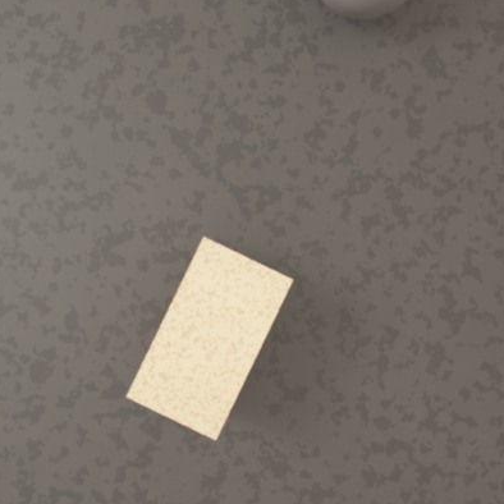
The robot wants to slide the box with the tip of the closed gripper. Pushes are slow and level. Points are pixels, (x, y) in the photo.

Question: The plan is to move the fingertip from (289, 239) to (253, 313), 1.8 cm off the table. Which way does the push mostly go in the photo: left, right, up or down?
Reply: down

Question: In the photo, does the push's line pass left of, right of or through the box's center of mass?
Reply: Right of it

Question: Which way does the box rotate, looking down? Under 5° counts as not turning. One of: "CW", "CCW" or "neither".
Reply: CW
